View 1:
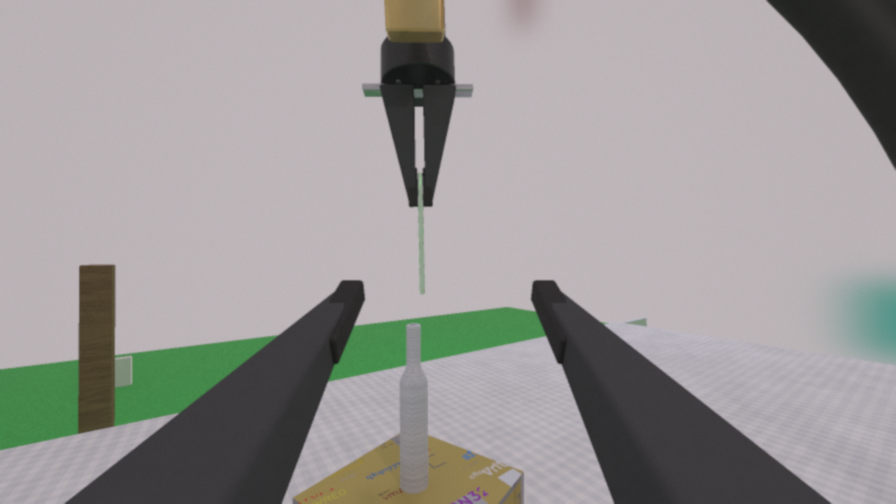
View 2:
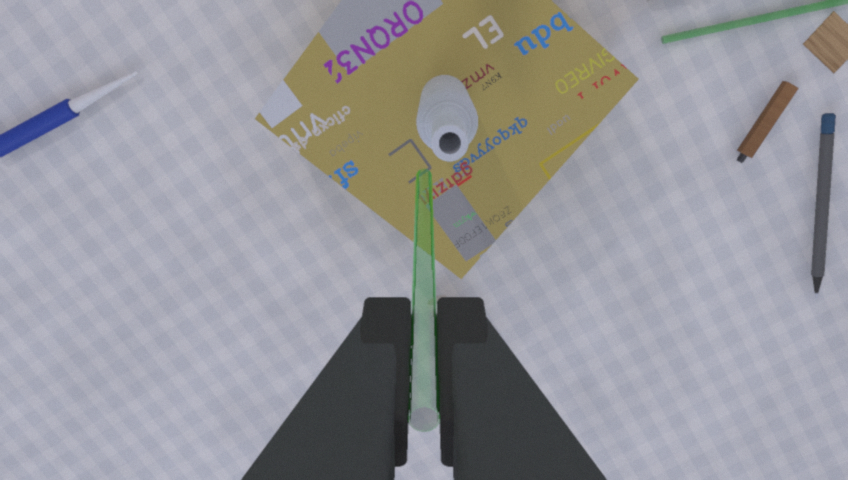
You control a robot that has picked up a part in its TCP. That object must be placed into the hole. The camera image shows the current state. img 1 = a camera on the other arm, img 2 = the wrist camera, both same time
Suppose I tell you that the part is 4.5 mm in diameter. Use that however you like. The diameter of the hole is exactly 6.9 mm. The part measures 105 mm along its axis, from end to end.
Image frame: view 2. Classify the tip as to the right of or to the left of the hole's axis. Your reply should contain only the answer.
left

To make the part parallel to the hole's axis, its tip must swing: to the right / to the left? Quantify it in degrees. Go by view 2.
0.9° right

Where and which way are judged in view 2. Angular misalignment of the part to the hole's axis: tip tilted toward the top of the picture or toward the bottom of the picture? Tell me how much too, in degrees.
6.4° up

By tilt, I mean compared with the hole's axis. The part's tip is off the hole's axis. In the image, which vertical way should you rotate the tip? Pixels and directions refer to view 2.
Down

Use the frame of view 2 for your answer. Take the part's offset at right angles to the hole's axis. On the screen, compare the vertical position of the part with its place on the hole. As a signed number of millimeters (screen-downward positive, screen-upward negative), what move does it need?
-5.1 mm

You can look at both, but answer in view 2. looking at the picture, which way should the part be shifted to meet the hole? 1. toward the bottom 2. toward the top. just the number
2
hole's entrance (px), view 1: (413,324)
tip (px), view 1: (422,294)
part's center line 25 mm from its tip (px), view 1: (421,264)
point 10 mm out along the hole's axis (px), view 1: (413,312)
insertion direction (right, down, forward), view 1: [0.01, 1.00, -0.01]
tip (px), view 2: (423,176)
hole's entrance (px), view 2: (449,143)
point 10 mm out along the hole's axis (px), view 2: (450,148)
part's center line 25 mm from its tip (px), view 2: (423,209)
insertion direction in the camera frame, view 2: [0.02, -0.30, 0.95]
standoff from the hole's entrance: 24.3 mm
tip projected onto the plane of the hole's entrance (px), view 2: (425,159)
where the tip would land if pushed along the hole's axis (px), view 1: (422,323)

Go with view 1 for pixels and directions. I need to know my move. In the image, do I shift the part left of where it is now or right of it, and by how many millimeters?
Left of it, 7.7 mm

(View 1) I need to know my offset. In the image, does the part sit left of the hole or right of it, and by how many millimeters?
Right of it, 7.7 mm

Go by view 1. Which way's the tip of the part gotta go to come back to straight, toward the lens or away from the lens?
Away

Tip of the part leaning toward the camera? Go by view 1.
Yes
